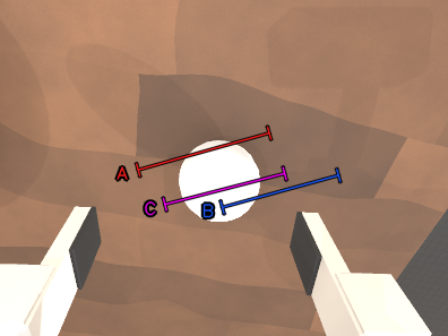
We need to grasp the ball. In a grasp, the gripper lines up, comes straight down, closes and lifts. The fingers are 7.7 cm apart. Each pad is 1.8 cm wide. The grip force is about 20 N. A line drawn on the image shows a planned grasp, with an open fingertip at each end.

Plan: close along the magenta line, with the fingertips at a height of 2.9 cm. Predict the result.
It's held firmly, and lifts cleanly.
